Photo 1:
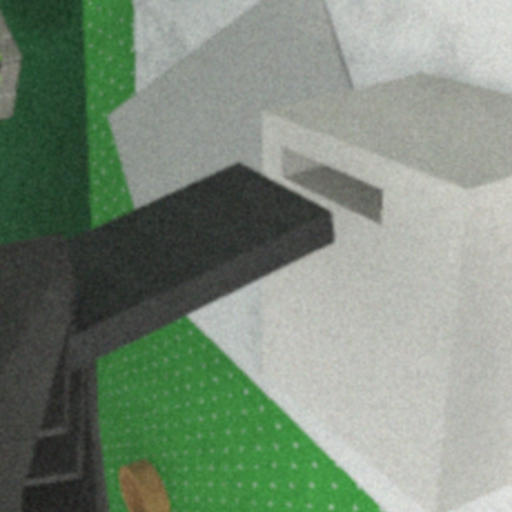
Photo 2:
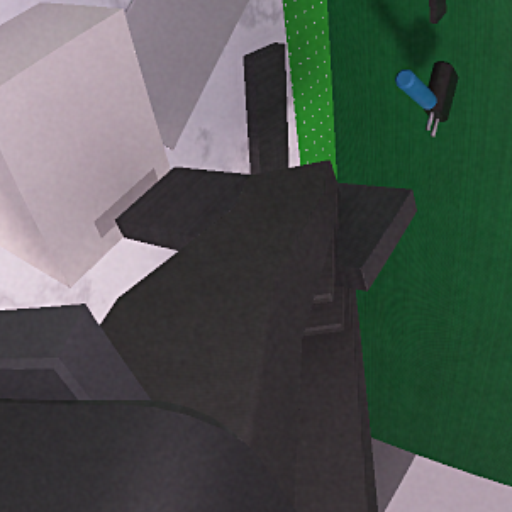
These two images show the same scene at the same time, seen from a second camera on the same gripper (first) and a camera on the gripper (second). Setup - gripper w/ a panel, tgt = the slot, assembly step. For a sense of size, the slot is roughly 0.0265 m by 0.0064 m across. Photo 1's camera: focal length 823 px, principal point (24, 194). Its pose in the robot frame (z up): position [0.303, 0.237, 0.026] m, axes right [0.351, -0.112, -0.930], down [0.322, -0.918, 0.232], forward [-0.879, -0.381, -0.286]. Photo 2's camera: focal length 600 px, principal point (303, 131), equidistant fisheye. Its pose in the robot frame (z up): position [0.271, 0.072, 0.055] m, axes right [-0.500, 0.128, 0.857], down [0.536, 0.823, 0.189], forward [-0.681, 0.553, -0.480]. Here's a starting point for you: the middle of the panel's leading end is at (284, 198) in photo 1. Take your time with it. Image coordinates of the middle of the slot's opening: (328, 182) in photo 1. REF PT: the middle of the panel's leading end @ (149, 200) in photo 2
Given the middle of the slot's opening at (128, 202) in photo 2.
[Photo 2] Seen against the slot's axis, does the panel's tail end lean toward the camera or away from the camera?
Toward

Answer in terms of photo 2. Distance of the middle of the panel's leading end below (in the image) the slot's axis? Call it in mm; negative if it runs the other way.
-3

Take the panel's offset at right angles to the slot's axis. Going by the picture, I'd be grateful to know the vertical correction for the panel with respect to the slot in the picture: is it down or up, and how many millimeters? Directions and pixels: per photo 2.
Down, 3 mm

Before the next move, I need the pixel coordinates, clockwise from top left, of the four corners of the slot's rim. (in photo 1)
(281, 145), (383, 189), (381, 225), (281, 177)

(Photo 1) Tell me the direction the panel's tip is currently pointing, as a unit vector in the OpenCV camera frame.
[0.90, -0.39, 0.21]

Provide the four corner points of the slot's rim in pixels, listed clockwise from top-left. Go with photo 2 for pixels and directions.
(93, 221), (154, 167), (159, 184), (101, 238)

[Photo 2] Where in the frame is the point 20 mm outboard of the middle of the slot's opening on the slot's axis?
(178, 221)

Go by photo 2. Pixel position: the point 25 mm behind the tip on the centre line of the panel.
(213, 211)

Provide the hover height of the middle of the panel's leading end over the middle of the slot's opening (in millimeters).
8

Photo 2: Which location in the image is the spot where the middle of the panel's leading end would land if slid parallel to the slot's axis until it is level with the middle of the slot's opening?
(130, 194)

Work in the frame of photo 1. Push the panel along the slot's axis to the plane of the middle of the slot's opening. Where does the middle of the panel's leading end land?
(320, 188)
